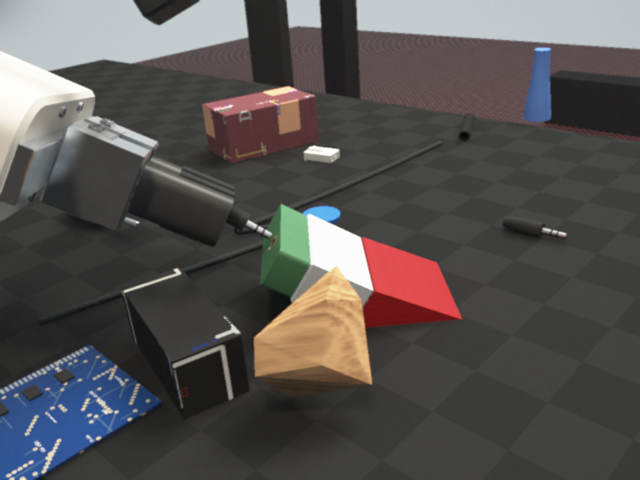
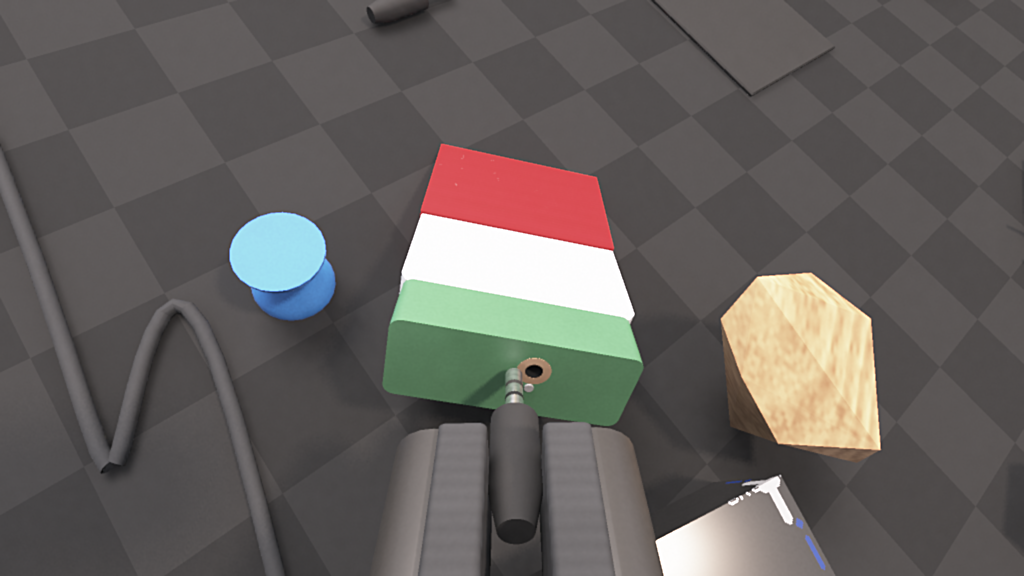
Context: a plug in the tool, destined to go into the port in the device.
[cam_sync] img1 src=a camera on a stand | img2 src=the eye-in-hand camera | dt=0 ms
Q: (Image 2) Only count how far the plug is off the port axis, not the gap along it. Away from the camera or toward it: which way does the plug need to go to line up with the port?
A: away
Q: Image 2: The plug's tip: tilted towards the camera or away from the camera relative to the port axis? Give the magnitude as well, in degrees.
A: Away, 5.2°
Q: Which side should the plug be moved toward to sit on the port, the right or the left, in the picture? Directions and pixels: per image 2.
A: right
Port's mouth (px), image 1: (273, 241)
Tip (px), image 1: (270, 236)
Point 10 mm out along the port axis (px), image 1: (254, 233)
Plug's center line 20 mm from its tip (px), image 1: (234, 216)
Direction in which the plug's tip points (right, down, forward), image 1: [0.84, 0.48, 0.26]
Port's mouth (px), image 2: (534, 371)
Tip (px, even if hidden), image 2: (513, 373)
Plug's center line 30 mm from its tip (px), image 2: (515, 493)
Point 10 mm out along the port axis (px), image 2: (536, 406)
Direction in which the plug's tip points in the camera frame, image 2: [-0.01, -0.47, 0.88]
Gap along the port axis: 1 mm
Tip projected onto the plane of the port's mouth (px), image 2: (513, 369)
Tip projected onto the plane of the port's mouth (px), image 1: (273, 238)
